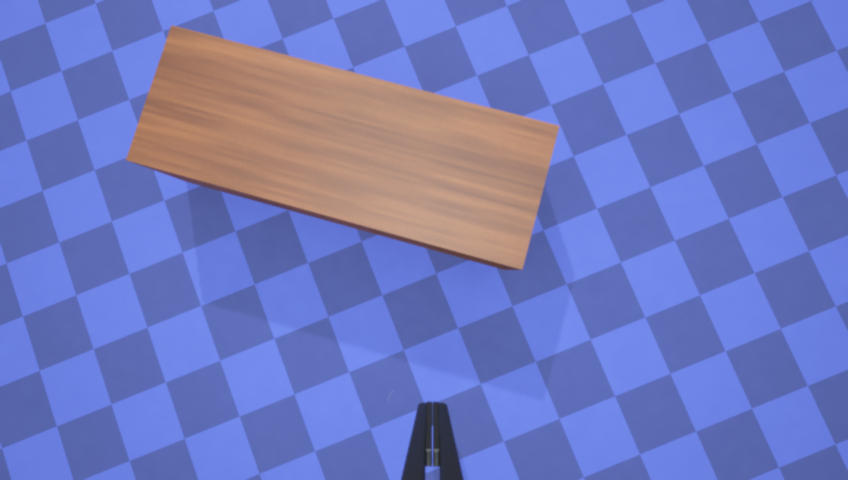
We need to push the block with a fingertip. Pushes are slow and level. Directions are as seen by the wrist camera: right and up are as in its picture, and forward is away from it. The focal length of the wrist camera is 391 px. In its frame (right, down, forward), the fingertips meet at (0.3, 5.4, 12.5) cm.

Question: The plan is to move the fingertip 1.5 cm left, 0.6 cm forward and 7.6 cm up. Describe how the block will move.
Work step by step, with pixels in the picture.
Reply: The push goes from (432, 408) to (388, 174).
In the picture, it goes mostly up.
The center of mass is at (350, 157). Projected to the push's height, it's at (353, 160).
The push's line passes right of the center of mass.
Pushing up, right of the center of mass, turns it counterclockwise.
Answer: It slides, and turns counterclockwise by about 15° (seen from above).

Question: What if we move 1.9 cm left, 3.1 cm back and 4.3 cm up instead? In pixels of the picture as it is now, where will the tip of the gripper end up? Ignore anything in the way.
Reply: (355, 285)
